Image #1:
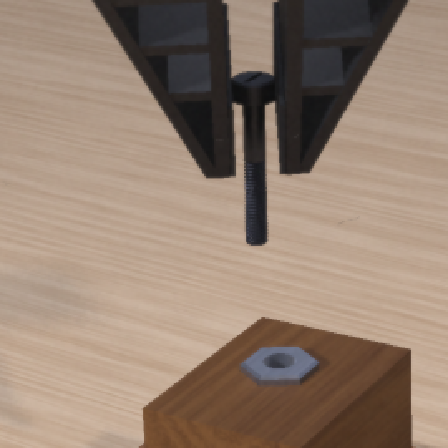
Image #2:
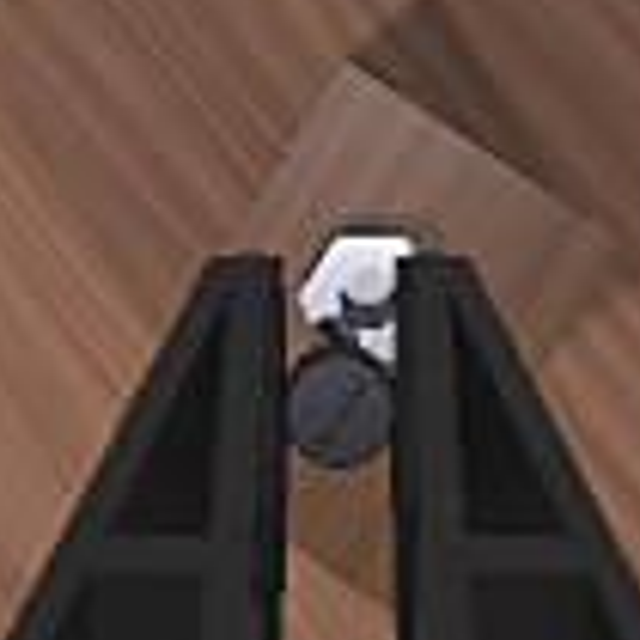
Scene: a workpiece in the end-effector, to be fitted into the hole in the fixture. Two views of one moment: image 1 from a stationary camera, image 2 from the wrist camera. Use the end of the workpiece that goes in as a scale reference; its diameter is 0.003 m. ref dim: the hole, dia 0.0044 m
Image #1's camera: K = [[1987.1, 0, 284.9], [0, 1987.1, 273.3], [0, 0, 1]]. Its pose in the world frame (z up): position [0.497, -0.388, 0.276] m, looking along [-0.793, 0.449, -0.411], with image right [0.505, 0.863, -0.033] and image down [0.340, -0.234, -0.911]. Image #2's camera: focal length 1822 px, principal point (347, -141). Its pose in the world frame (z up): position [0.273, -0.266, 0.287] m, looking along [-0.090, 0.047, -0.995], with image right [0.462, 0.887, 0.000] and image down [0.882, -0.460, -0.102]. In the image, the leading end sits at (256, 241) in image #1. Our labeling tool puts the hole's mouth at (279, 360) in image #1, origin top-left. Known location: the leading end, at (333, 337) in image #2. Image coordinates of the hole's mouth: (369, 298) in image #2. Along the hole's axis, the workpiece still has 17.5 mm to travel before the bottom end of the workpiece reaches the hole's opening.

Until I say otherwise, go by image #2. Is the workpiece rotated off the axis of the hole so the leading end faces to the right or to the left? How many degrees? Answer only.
1° left
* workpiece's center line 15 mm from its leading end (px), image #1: (254, 133)
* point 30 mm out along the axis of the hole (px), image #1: (271, 151)
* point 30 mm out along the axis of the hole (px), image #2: (376, 374)
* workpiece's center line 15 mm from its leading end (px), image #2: (337, 382)
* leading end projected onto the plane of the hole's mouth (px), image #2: (335, 298)
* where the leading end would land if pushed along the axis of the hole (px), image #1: (261, 361)
